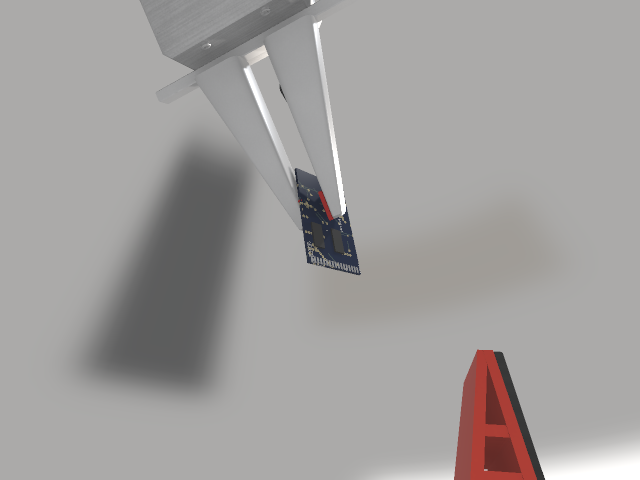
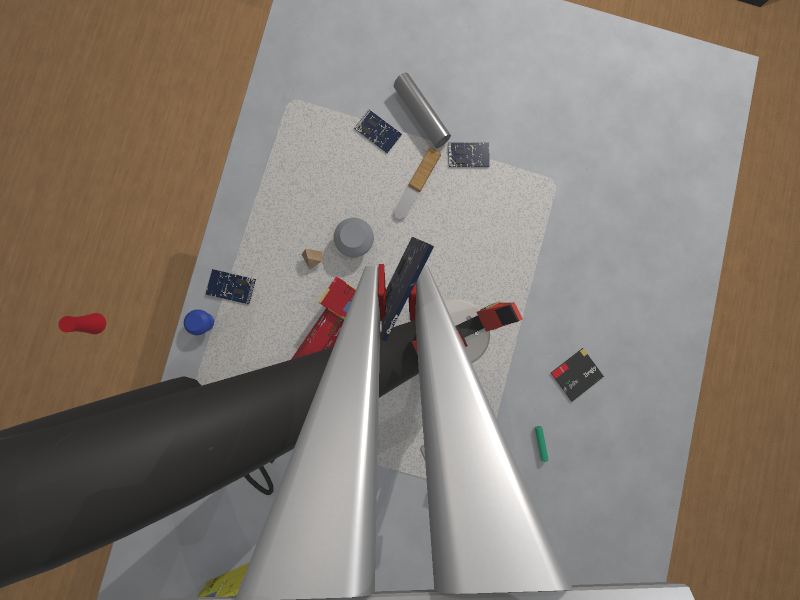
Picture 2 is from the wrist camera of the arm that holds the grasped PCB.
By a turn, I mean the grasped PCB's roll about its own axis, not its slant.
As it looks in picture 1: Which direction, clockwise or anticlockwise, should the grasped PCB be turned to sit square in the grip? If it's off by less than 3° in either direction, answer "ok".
clockwise

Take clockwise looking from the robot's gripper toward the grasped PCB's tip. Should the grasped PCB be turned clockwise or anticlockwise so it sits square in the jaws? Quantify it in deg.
anticlockwise, 27.5°

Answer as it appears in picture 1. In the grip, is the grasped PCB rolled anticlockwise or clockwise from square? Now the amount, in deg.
anticlockwise, 27.5°

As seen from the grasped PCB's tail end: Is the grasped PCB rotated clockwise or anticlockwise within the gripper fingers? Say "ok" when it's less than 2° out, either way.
clockwise
